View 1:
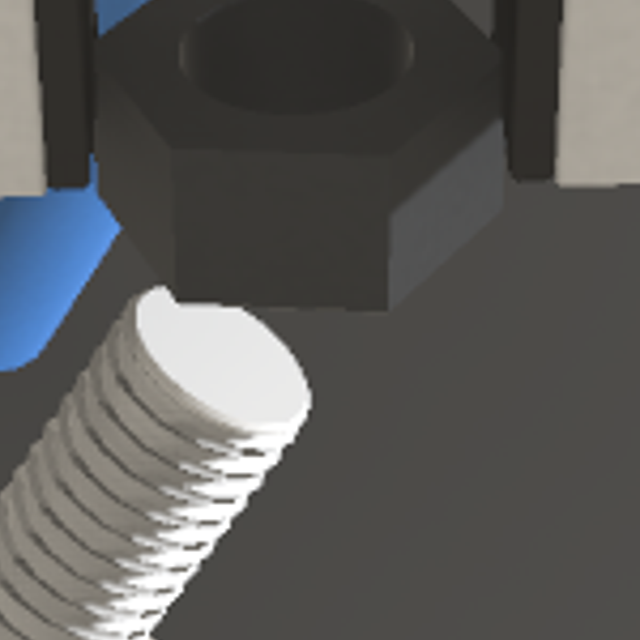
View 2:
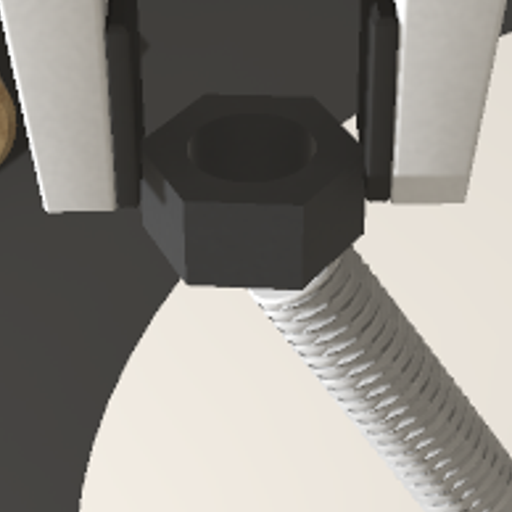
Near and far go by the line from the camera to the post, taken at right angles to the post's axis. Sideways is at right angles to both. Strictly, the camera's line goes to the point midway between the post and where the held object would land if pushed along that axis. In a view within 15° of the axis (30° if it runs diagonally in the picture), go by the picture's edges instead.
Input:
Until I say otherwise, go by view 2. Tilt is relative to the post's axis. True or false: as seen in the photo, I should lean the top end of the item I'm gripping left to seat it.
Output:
True

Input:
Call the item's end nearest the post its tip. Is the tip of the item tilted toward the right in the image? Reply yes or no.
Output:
no

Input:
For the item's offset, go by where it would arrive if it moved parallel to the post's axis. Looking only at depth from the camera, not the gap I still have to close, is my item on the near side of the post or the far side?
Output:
It's on the near side.
